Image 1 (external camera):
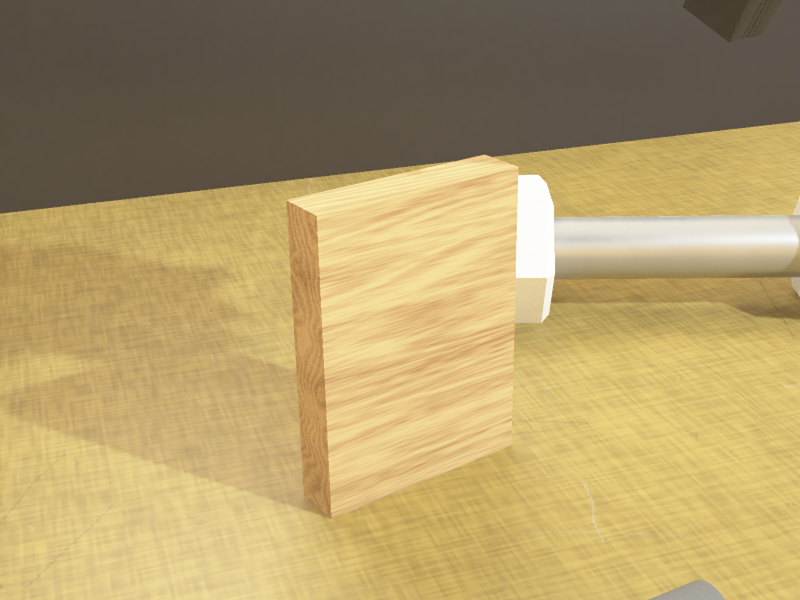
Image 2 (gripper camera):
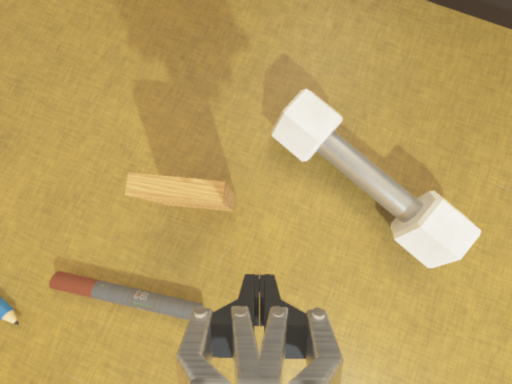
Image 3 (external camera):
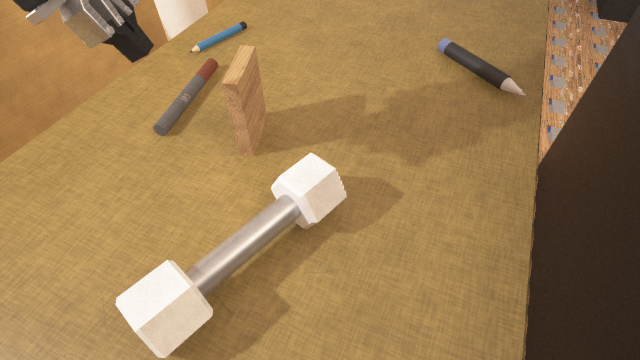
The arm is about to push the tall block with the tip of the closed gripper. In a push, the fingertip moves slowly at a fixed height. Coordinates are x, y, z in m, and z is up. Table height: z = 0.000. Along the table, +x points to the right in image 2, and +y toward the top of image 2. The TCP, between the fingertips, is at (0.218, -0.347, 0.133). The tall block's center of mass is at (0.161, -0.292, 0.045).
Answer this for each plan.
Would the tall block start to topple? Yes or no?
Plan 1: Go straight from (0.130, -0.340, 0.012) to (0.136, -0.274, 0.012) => No
